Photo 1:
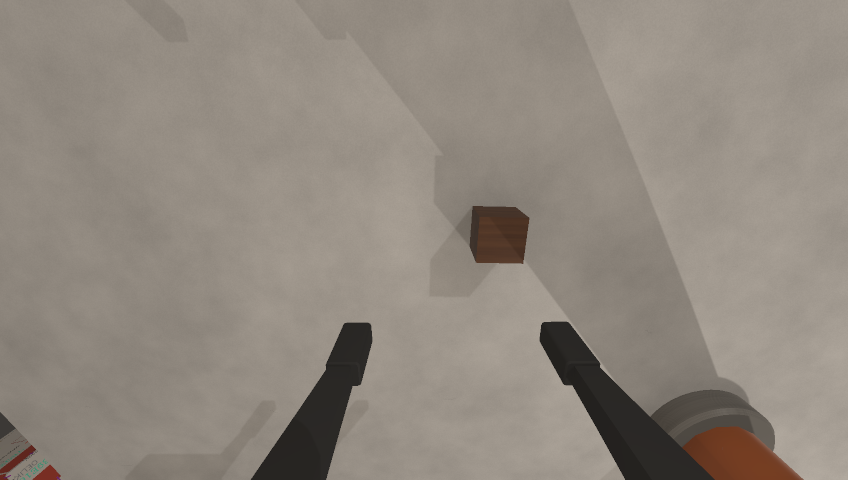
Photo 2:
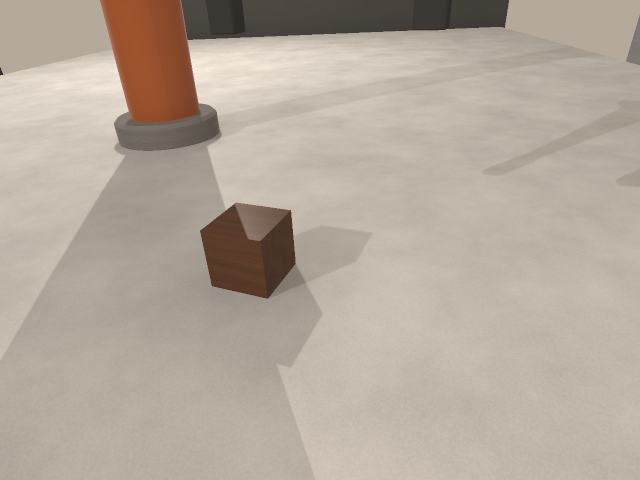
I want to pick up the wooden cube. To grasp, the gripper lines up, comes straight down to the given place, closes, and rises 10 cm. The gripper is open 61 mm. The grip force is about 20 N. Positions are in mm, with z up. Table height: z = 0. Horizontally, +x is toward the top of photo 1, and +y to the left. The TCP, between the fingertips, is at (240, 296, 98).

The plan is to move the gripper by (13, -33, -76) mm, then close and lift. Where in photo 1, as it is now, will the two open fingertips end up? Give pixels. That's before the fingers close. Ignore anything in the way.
(449, 235) and (552, 234)

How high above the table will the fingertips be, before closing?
21 mm

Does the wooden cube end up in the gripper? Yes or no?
Yes
